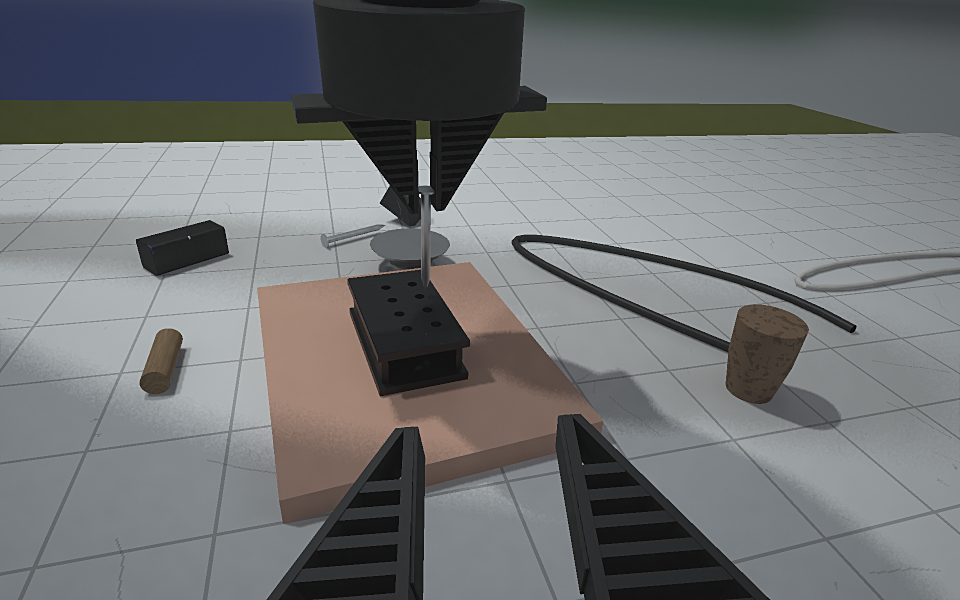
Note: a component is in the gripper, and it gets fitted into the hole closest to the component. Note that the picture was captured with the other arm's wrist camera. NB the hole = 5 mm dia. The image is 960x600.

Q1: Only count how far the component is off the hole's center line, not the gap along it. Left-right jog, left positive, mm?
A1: 3 mm

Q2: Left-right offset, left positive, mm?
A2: -3 mm

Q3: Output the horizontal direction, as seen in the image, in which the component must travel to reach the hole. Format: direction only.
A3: left
